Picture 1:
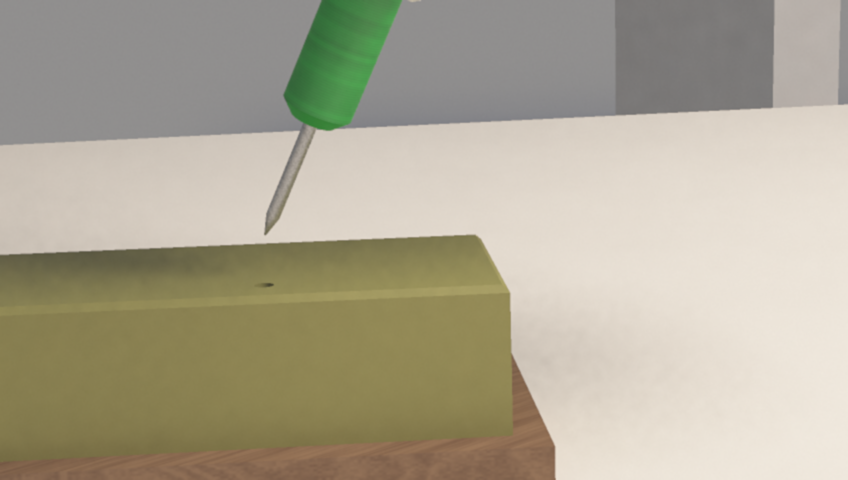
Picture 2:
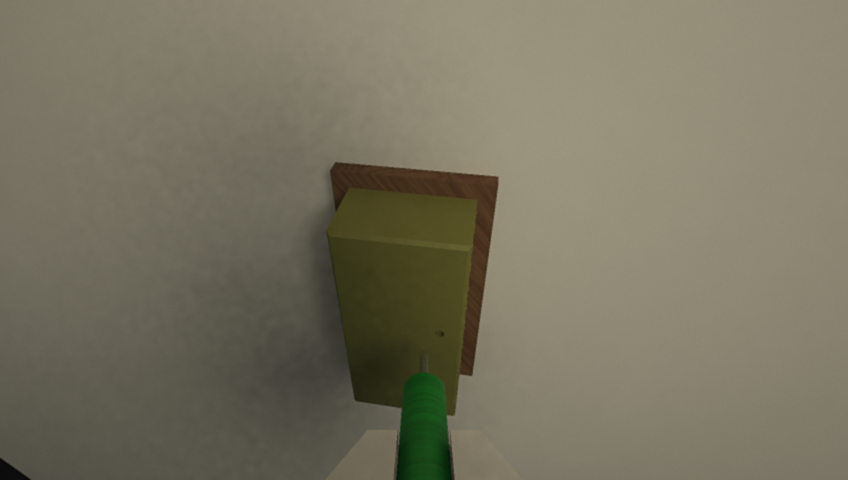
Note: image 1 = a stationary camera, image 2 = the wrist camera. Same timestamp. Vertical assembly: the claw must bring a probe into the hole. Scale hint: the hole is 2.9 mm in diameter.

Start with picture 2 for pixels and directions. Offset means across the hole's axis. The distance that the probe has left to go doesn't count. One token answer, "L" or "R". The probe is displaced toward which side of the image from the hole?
L

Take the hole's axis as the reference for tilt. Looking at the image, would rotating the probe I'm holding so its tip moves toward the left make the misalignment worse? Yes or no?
Yes

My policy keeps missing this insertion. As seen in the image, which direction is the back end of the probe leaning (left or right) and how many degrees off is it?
Right, 6 degrees

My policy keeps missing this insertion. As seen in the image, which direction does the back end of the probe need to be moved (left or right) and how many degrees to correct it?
Left, 6 degrees

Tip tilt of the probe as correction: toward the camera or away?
As correction, the tip should be tilted 25° toward the camera.

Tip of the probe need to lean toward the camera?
Yes
